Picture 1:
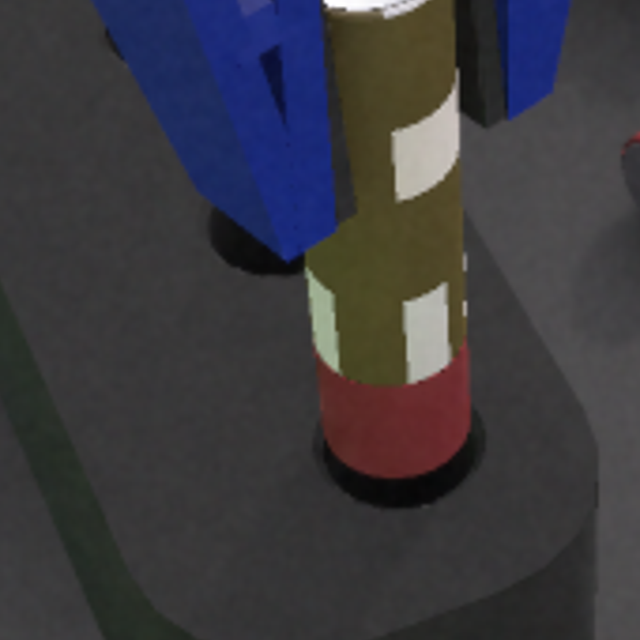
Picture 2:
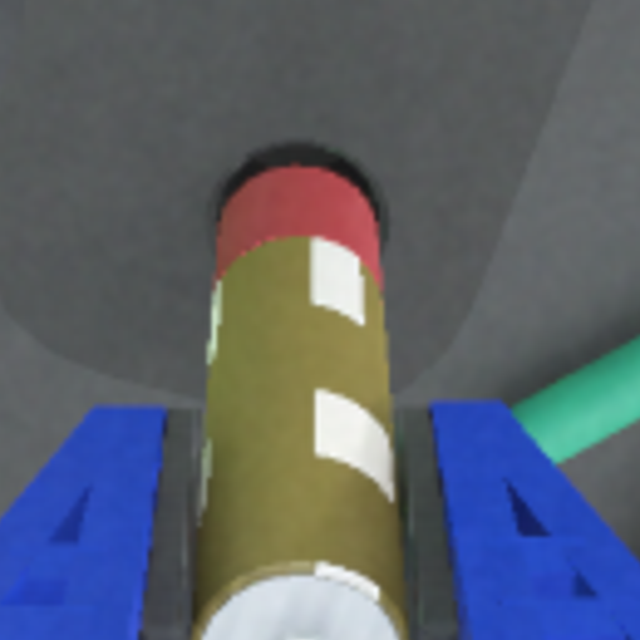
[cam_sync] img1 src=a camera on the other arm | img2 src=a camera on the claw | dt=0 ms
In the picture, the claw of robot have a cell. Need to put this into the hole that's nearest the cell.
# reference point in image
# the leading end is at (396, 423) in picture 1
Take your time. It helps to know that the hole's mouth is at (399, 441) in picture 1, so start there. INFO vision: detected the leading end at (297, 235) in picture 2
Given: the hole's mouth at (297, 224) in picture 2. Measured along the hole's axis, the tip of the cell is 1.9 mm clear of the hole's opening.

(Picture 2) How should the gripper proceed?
It's lined up and straight, so push it straight in.
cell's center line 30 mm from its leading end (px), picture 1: (374, 123)
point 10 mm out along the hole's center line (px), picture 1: (393, 351)
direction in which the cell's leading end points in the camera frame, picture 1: [-0.02, 0.64, 0.77]
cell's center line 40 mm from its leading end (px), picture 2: (299, 607)
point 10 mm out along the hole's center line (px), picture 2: (298, 296)
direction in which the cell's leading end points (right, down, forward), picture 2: [-0.03, -0.40, 0.92]
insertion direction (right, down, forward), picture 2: [-0.03, -0.40, 0.92]
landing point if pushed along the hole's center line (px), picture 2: (297, 222)
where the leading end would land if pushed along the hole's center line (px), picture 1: (397, 440)
